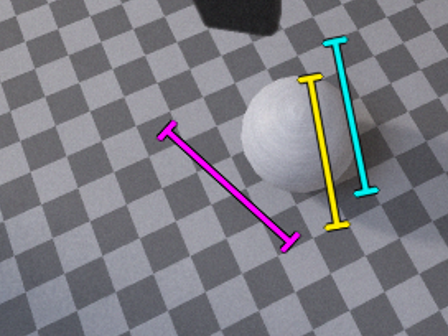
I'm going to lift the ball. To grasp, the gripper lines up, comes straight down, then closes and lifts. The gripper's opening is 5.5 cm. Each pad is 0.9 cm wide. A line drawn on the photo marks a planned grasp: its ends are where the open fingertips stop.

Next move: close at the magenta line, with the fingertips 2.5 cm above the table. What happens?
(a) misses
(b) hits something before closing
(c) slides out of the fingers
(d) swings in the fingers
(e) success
a
